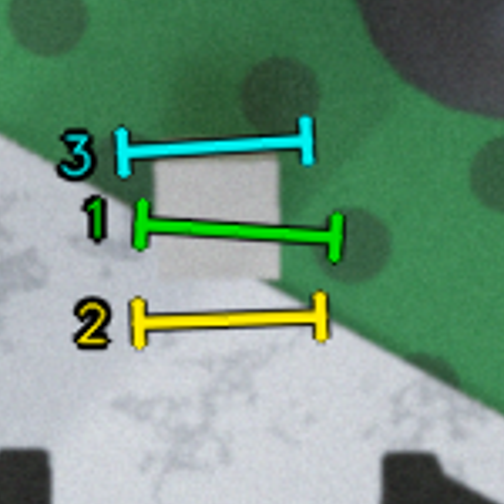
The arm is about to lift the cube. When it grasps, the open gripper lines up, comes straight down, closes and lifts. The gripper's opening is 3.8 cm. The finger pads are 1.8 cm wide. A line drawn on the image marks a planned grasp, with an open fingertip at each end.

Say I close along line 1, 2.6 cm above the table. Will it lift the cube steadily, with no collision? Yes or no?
No
